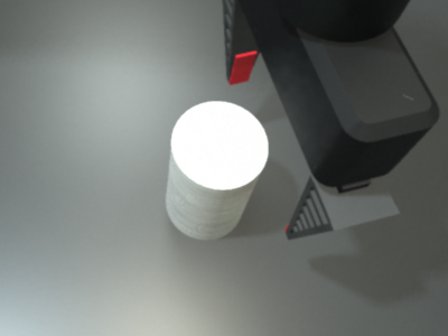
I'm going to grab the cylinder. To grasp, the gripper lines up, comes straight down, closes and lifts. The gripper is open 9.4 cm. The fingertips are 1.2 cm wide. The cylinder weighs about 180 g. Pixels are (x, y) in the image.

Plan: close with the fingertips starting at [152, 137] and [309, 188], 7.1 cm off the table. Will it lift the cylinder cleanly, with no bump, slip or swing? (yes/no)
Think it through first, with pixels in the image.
Way in: clear.
The fingers overlap it by 2.4 cm from their tips.
Width at the pads: 5.2 cm
Once gripped, the pads press on it head-on.
Weight: about 180 g
Center of mass: [211, 176], 0.2 cm horizontally from the middle of where it's gripped
The pads can hold that.
Answer: yes
